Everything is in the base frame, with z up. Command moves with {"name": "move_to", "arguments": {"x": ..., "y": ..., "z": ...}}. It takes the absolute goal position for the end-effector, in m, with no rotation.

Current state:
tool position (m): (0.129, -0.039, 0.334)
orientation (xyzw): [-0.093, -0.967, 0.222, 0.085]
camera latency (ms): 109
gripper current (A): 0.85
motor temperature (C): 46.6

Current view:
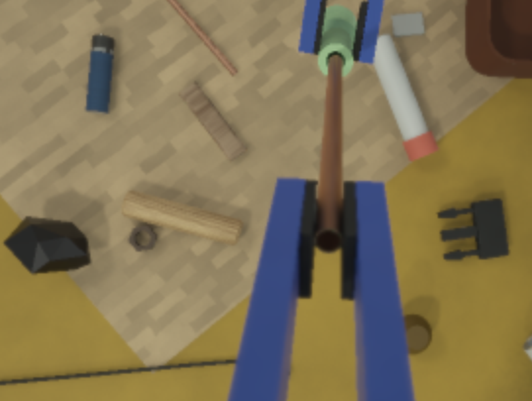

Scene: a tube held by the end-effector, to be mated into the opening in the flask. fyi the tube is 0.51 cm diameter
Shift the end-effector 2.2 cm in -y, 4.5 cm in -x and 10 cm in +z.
{"name": "move_to", "arguments": {"x": 0.084, "y": -0.061, "z": 0.434}}
